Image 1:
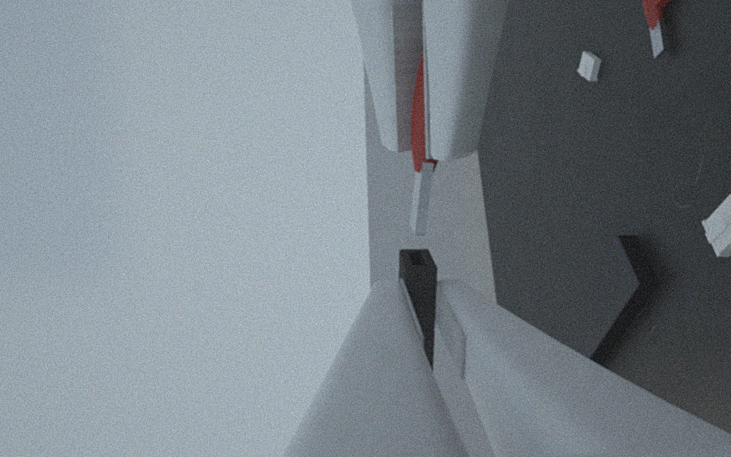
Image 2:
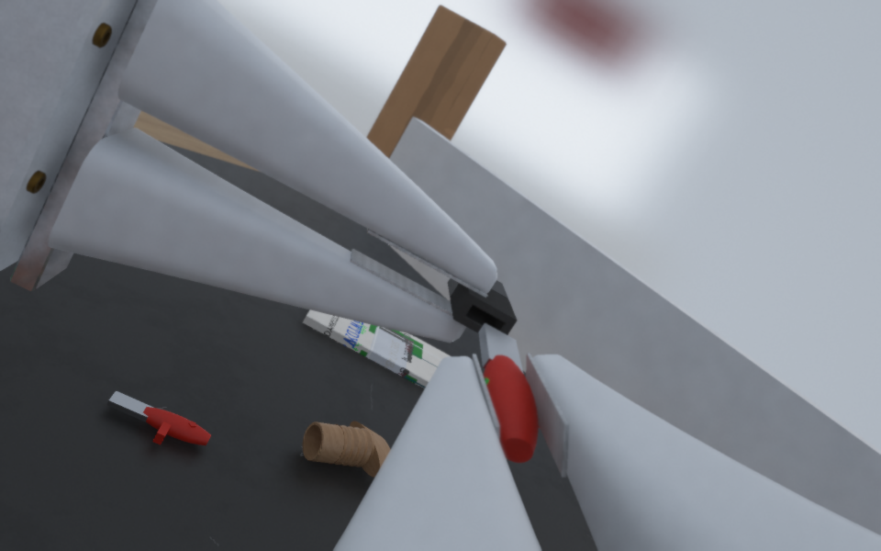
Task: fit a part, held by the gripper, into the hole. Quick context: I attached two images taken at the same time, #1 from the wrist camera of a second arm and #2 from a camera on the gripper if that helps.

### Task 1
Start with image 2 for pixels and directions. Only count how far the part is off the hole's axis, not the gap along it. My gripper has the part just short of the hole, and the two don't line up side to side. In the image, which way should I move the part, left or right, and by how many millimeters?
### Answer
Left, 1.7 mm
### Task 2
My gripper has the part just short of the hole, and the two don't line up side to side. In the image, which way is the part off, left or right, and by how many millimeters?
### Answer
Right, 1.7 mm
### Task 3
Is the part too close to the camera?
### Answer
No.
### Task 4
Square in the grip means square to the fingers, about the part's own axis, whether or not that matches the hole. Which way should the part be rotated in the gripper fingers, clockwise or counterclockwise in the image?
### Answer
Counterclockwise
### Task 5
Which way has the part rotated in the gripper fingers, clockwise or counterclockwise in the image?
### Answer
Clockwise
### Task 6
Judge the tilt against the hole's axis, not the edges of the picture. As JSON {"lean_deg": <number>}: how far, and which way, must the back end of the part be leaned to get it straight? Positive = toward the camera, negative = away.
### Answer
{"lean_deg": 3}
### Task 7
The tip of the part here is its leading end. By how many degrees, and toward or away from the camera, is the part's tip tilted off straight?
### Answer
3 degrees, toward the camera.
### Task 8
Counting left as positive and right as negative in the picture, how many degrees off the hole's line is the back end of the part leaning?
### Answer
3°
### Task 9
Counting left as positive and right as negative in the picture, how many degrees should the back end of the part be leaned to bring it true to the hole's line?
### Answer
-3°
